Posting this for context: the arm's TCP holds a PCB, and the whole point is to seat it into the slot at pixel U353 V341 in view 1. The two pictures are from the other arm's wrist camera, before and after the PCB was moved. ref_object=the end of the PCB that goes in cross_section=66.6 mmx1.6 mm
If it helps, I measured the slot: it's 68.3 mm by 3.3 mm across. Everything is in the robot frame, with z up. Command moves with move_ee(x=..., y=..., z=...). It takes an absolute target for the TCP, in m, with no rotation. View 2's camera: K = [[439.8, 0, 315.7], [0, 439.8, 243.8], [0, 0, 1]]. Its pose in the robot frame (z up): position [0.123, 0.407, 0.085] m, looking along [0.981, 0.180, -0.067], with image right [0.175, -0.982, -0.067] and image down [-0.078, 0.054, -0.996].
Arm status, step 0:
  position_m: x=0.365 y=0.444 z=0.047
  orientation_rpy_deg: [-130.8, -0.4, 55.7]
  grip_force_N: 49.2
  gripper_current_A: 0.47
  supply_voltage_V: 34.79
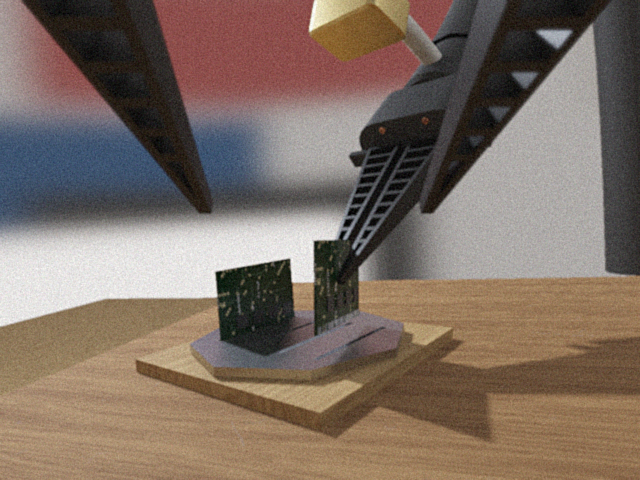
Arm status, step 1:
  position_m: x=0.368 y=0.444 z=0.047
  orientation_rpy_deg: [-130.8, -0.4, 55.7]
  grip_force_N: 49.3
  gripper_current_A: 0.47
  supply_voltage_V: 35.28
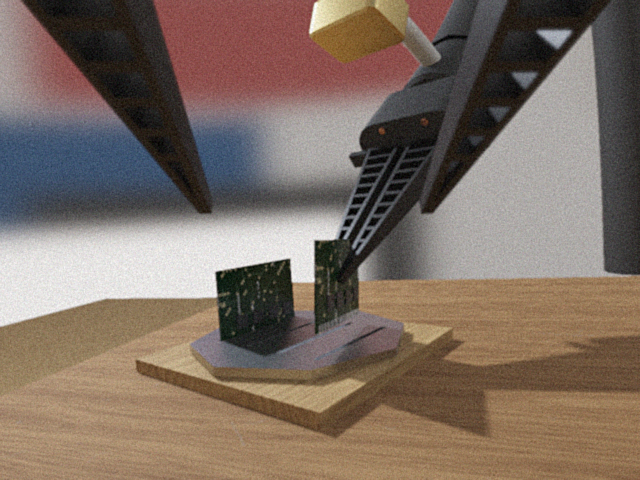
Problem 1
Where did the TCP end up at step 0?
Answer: x=0.365 y=0.444 z=0.047

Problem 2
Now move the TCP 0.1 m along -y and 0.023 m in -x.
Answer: move_ee(x=0.345, y=0.344, z=0.047)
